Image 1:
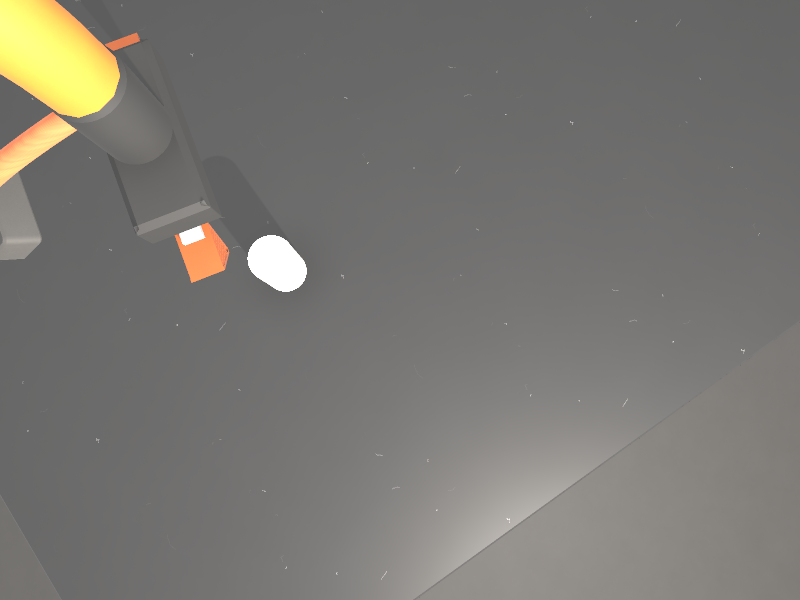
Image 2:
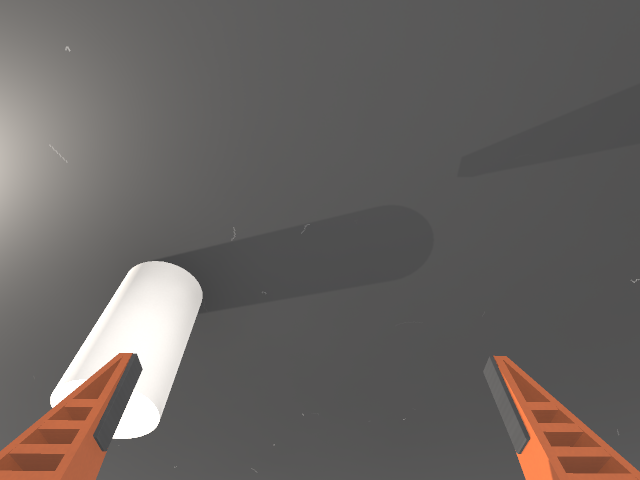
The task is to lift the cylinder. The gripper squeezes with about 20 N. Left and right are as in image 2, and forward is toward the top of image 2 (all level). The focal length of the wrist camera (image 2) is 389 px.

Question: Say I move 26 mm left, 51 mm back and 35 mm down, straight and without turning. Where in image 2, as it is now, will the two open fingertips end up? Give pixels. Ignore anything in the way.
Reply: [141, 370] and [373, 372]

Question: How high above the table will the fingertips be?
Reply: 31 mm

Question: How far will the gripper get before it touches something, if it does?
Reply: About 16 mm
